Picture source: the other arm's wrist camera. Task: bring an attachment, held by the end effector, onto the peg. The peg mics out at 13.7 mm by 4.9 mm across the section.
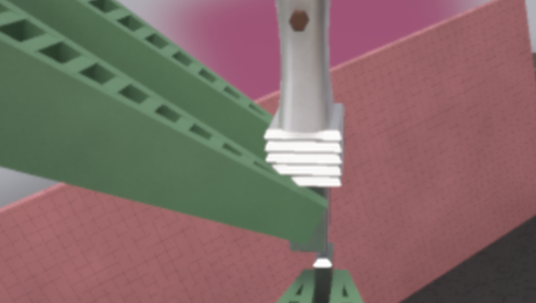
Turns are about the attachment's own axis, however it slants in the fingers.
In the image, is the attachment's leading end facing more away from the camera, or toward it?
Away
